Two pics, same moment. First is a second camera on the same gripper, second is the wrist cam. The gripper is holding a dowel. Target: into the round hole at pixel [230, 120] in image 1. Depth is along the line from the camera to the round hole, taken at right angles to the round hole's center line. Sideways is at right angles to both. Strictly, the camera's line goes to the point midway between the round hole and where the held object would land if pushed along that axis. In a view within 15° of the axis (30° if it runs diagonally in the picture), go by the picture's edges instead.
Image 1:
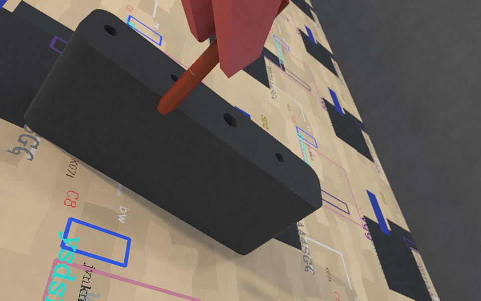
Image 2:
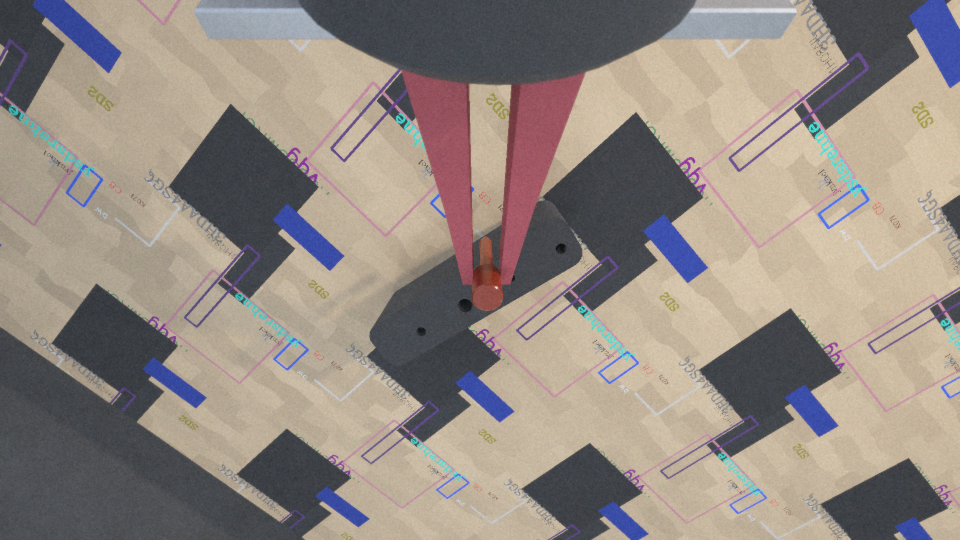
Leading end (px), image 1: (161, 111)
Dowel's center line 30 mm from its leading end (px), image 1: (214, 54)
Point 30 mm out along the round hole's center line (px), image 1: (275, 77)
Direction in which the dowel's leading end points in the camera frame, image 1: [-0.69, 0.62, 0.38]
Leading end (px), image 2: (485, 239)
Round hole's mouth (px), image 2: (465, 305)
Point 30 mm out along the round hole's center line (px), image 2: (460, 330)
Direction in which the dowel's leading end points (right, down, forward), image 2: [0.00, -0.46, 0.89]
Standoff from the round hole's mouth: 0.4 mm
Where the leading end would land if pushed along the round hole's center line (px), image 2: (485, 239)
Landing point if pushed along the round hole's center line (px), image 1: (160, 111)

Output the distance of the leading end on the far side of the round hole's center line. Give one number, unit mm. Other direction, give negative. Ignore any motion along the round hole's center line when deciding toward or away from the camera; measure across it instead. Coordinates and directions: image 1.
-34.1

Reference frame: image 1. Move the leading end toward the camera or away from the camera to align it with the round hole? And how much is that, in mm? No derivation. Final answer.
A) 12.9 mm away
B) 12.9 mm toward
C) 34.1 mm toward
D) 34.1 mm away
D

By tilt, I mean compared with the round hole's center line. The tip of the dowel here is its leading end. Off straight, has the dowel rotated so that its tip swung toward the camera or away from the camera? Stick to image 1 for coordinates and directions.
Toward the camera

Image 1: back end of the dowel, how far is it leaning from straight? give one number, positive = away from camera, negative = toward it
+8°
